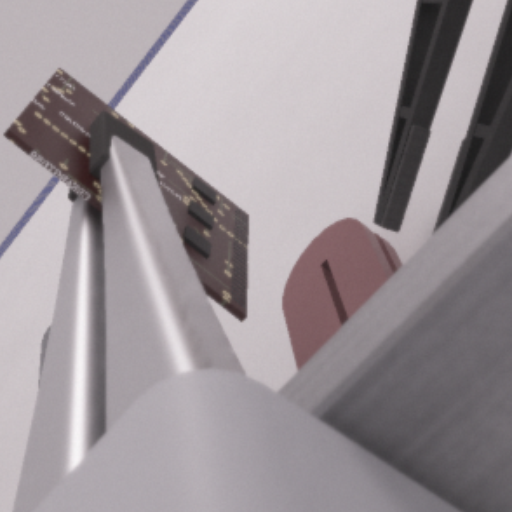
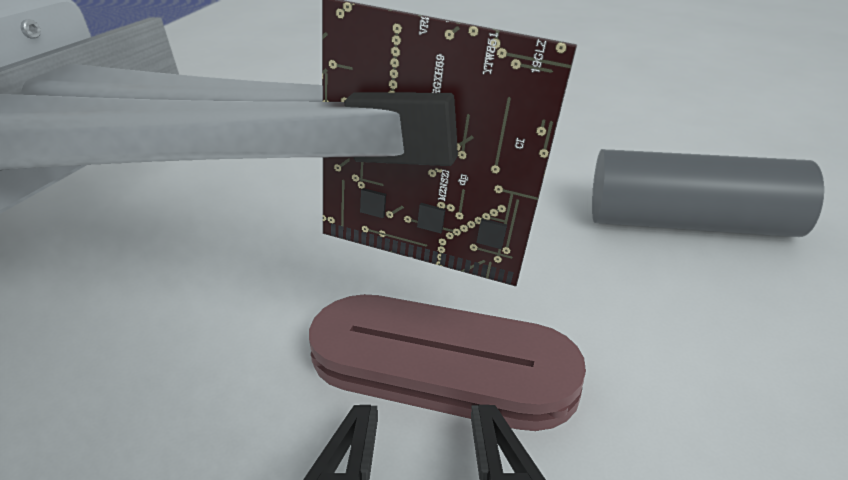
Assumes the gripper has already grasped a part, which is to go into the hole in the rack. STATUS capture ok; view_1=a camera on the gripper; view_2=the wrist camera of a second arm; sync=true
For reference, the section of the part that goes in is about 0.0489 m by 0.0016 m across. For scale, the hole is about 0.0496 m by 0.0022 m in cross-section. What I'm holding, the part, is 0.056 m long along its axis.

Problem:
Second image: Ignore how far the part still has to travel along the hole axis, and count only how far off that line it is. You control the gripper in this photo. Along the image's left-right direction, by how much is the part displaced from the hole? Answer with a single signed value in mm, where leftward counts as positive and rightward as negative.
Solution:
+5.2 mm
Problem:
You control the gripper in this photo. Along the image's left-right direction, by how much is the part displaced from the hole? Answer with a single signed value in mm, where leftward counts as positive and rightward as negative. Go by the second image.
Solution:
+5.2 mm
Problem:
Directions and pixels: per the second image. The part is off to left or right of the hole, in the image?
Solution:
Left
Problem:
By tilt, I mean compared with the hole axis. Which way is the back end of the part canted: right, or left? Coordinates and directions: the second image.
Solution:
It's canted right.
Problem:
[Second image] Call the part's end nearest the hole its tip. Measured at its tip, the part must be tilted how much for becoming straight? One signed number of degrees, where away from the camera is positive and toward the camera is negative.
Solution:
-2.1°
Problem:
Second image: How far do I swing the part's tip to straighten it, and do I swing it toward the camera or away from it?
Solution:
2.1°, toward the camera
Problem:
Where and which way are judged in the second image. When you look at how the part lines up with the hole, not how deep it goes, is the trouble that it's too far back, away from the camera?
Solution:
Yes
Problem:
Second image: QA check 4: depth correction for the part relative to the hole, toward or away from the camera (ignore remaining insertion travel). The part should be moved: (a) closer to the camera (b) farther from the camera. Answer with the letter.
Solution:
a
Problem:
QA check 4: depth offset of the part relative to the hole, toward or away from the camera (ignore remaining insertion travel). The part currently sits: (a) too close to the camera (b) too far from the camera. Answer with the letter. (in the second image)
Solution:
b
